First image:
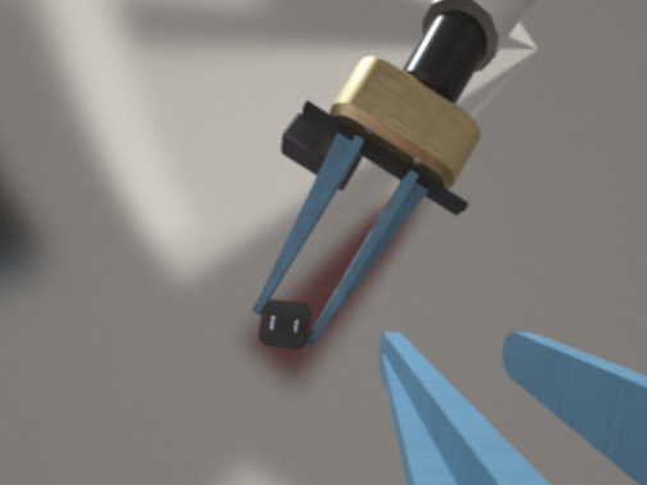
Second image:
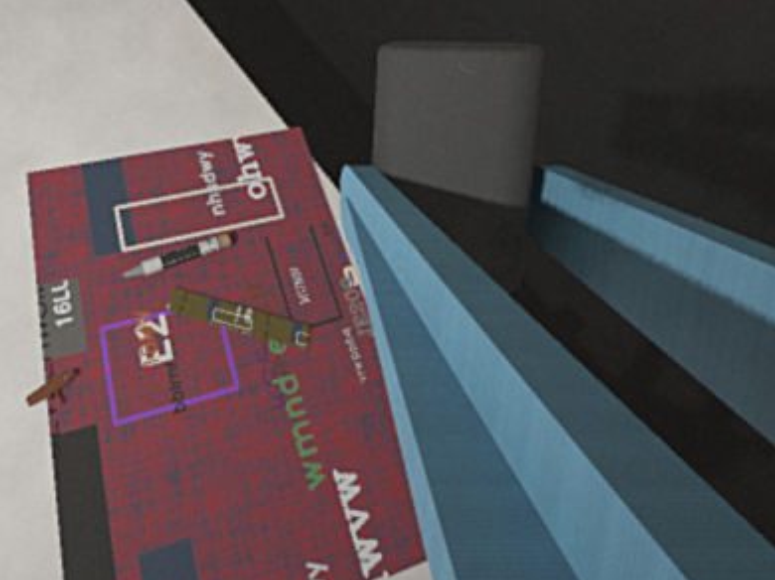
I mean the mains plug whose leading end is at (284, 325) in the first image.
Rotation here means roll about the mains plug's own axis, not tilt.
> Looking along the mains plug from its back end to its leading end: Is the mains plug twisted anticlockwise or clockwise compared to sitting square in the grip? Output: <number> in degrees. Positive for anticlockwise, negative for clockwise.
-24
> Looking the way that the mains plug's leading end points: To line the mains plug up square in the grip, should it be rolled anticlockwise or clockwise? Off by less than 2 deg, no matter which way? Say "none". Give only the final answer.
anticlockwise
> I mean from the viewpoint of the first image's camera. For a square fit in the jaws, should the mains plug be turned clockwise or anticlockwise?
clockwise
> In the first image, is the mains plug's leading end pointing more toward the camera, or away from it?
toward
